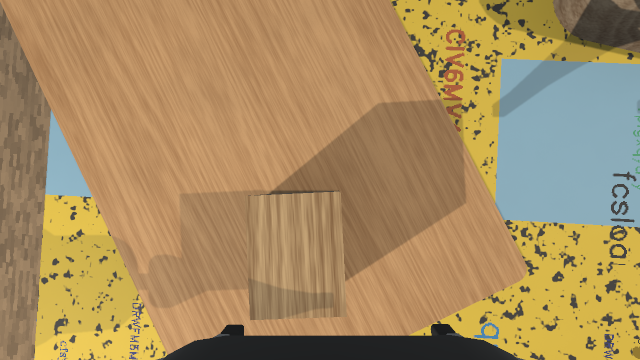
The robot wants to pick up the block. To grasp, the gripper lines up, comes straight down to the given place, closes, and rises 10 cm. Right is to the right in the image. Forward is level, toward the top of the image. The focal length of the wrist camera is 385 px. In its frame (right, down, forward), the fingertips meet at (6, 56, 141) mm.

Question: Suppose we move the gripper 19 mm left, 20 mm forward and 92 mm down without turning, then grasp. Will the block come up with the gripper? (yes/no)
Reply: yes

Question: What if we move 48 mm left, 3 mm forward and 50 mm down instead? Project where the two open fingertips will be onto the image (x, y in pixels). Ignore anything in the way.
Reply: (172, 290) and (308, 289)

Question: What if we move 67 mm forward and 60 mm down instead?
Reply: (271, 163) and (401, 161)

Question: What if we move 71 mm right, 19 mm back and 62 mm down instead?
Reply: (406, 326) and (539, 326)
